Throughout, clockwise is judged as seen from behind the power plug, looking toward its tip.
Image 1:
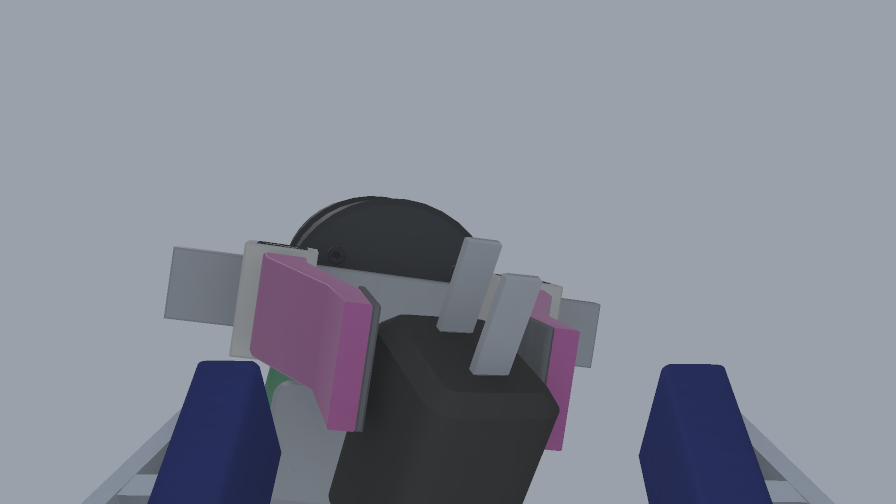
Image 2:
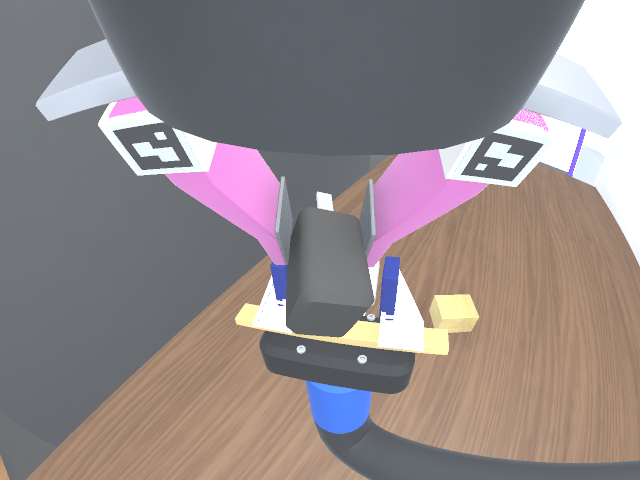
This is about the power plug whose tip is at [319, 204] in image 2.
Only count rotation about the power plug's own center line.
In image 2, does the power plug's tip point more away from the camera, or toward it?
away

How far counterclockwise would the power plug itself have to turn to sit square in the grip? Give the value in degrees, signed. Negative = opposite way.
17

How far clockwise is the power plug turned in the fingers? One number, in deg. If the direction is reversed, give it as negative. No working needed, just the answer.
17
